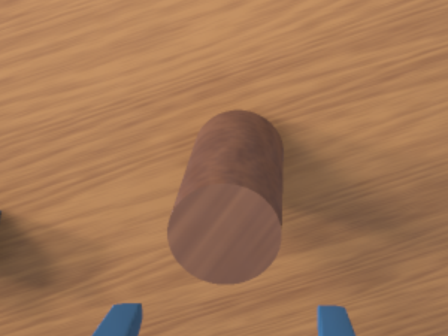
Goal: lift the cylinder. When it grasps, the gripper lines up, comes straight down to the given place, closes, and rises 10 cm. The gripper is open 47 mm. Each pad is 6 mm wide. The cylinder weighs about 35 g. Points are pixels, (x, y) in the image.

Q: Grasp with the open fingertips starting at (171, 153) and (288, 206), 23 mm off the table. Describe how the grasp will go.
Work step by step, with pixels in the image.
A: Way in: clear.
The fingers overlap it by 37 mm from their tips.
Width at the pads: 34 mm
Once gripped, the pads press on it head-on.
Weight: about 35 g
Center of mass: (232, 188), 1 mm horizontally from the middle of where it's gripped
The pads can hold that.
Answer: It's held firmly, and lifts cleanly.
